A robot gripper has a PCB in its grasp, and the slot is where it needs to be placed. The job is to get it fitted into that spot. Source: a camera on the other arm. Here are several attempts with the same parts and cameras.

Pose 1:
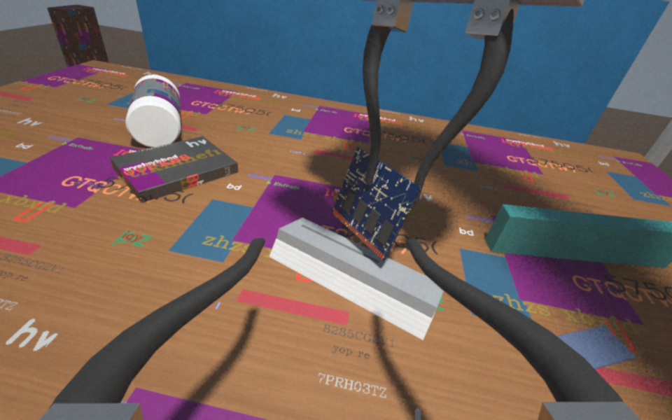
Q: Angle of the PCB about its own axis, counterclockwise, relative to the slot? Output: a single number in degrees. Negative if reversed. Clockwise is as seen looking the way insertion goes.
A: -27
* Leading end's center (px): (355, 234)

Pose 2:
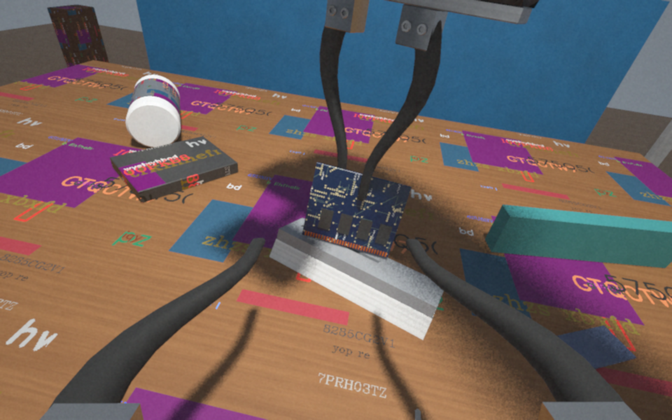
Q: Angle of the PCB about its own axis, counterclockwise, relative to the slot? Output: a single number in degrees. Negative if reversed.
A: +20
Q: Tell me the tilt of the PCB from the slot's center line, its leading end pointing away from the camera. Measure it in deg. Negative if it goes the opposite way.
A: +3
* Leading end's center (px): (344, 245)
